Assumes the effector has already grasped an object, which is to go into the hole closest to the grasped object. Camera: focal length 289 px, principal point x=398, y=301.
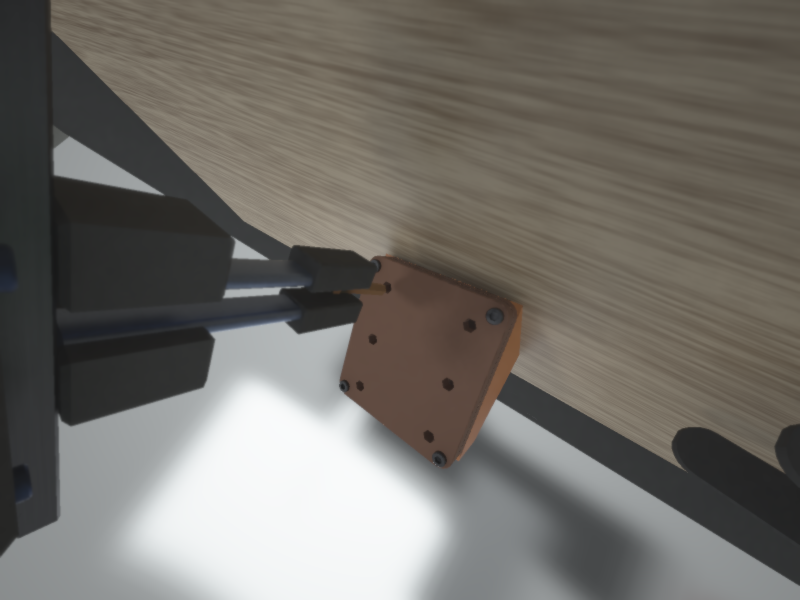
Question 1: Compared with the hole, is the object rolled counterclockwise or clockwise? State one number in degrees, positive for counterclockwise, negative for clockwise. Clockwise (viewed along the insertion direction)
0
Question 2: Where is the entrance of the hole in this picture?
x=386, y=287
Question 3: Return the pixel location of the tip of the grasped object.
x=381, y=289
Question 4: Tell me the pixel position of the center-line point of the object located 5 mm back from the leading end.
x=375, y=288
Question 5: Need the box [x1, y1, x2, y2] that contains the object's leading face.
[377, 283, 386, 295]
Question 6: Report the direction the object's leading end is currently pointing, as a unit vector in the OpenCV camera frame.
[0.52, 0.02, 0.85]
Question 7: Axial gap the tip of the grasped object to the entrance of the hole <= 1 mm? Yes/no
no
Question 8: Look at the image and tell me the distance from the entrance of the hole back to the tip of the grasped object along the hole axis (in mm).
7.6 mm
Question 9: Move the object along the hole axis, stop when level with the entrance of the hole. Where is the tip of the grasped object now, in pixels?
x=391, y=288
